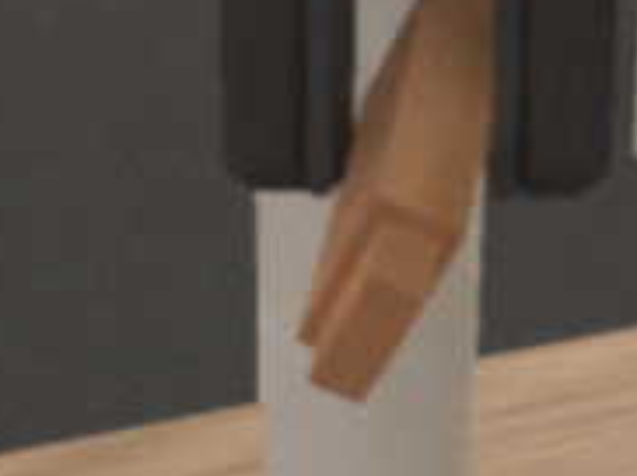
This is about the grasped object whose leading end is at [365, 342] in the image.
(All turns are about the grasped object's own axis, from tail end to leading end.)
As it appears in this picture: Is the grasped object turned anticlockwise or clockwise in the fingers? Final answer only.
clockwise
